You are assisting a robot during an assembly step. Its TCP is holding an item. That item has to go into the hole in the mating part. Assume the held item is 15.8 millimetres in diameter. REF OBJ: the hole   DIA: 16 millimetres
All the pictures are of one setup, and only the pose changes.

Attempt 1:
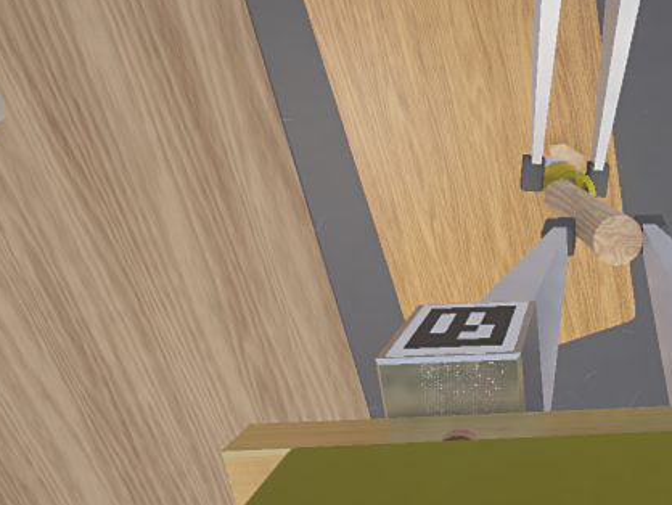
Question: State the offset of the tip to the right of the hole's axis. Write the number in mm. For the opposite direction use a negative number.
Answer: -5.4
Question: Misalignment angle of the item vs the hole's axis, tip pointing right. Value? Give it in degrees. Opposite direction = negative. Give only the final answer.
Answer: -2
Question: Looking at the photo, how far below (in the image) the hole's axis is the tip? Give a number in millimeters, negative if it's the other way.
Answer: 1.0
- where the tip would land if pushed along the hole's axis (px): [560, 196]

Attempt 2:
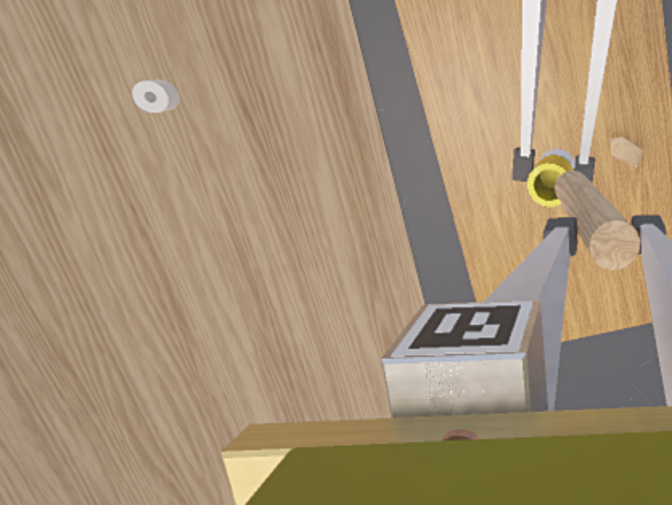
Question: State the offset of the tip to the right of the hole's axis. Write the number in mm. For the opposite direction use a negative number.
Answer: 12.5
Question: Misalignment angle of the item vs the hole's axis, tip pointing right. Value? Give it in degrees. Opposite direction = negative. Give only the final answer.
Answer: -11
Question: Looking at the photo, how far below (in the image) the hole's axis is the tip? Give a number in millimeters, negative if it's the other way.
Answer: -3.4
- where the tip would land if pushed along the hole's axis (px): [574, 178]

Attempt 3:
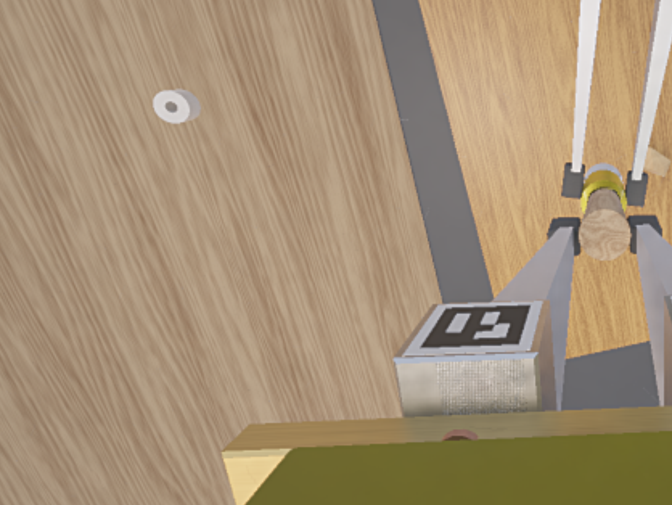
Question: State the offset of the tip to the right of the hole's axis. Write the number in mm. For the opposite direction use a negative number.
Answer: 0.1
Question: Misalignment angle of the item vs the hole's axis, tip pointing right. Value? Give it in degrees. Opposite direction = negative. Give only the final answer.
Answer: 0
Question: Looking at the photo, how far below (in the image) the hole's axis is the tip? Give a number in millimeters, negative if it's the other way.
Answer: -0.1
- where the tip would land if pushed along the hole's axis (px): [604, 202]

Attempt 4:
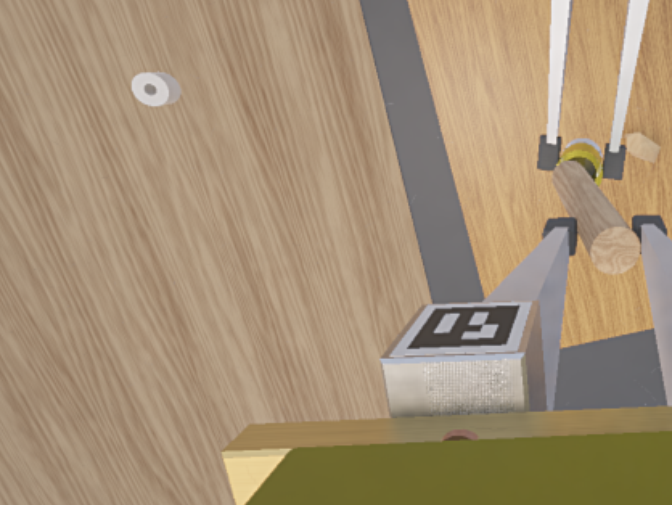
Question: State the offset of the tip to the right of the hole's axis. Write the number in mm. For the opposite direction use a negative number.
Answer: -4.3
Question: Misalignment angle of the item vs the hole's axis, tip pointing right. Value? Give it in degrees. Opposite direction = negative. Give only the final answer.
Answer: -12
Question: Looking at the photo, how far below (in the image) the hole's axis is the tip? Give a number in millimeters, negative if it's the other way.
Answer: 0.8
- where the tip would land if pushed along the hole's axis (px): [569, 175]

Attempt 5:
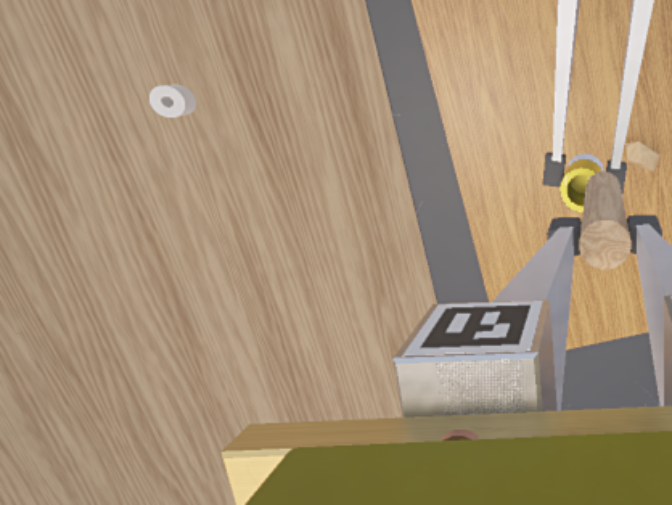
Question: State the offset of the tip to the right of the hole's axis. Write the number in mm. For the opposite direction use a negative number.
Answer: 10.0
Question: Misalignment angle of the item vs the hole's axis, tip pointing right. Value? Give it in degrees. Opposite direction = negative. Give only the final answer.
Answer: 0
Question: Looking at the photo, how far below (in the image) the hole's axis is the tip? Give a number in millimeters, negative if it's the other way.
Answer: -4.2
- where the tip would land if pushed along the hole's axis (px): [603, 181]

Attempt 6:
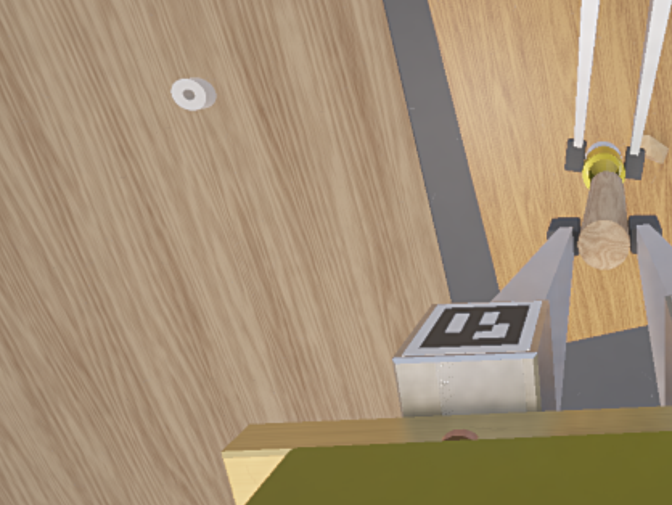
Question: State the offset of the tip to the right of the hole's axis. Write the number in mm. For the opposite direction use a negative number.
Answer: 1.1
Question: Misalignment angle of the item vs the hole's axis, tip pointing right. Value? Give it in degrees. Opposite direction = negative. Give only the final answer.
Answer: 1
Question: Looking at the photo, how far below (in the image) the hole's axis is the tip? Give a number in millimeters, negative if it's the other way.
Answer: 1.3
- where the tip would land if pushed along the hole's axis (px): [606, 177]

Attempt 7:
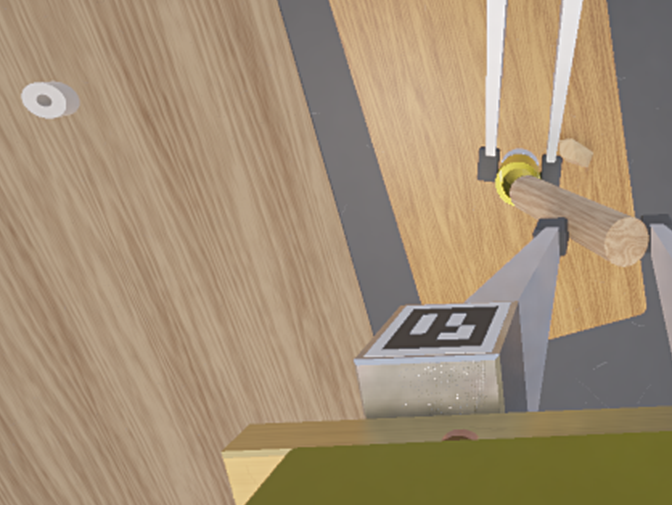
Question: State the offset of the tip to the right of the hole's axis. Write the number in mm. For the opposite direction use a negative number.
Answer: 4.1
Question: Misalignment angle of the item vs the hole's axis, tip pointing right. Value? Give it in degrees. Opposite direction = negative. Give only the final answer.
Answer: -20
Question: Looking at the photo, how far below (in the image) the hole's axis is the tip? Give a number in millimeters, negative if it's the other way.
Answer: -0.7
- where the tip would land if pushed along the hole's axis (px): [527, 182]

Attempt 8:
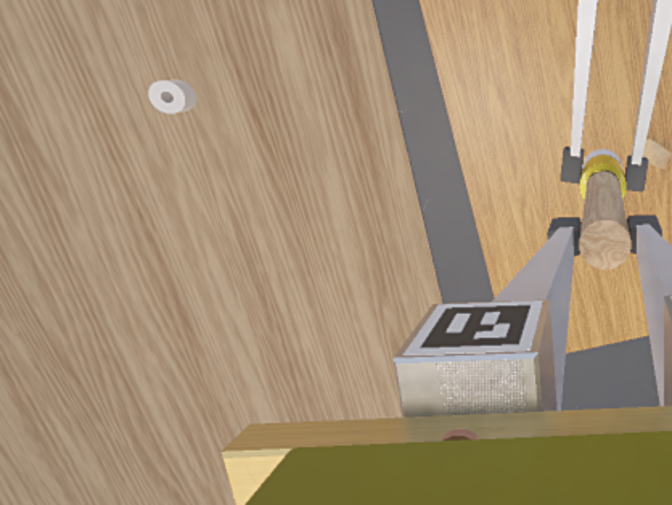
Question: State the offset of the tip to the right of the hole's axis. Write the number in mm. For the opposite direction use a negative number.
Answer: 0.0
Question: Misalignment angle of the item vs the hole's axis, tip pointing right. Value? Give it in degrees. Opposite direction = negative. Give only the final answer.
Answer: 0
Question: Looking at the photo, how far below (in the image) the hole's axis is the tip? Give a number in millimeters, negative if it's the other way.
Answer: 0.0
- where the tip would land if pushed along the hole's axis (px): [603, 186]
